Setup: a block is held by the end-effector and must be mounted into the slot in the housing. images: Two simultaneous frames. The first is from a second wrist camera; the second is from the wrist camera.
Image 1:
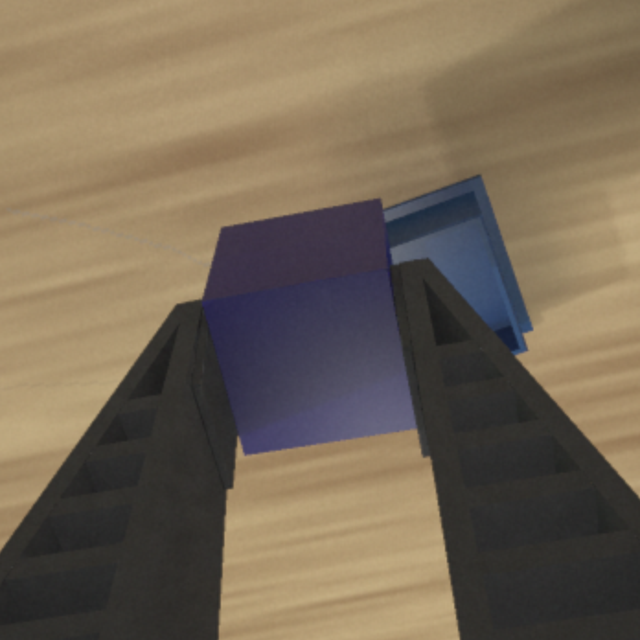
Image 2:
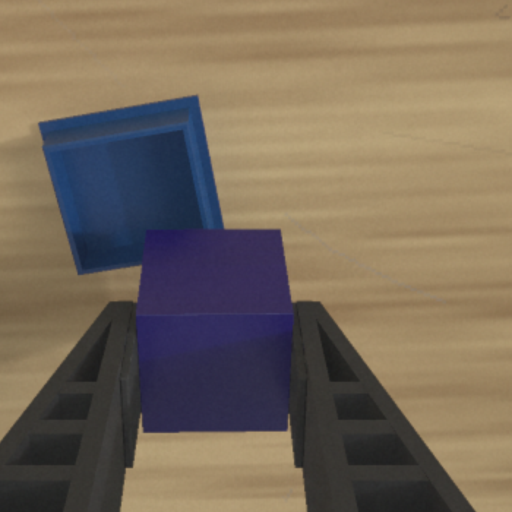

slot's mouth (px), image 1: [425, 313]
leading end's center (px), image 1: [316, 285]
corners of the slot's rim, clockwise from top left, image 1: [326, 276], [476, 223], [520, 348], [379, 394]
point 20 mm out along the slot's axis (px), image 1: [437, 378]
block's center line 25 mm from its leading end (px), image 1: [312, 360]
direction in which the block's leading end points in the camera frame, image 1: [0.03, -0.47, 0.88]
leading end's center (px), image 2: [213, 284]
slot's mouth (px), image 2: [130, 202]
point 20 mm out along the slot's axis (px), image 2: [119, 249]
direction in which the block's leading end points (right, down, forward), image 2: [-0.02, -0.47, 0.88]
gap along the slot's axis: 8.4 mm
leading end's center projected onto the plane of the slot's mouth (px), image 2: [214, 264]
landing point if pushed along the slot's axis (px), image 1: [315, 260]

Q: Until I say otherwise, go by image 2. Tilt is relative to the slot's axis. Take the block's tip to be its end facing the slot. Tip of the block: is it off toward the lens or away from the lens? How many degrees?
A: Toward the lens, 4°

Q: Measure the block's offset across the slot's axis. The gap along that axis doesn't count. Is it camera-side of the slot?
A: No.

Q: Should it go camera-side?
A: Yes.

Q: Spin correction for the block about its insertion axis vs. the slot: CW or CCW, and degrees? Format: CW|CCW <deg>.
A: CCW 10

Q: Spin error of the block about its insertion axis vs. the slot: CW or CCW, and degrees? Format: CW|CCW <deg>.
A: CW 10

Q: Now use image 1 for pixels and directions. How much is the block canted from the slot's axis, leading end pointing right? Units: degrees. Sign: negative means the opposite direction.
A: +1

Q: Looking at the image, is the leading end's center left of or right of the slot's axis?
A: left
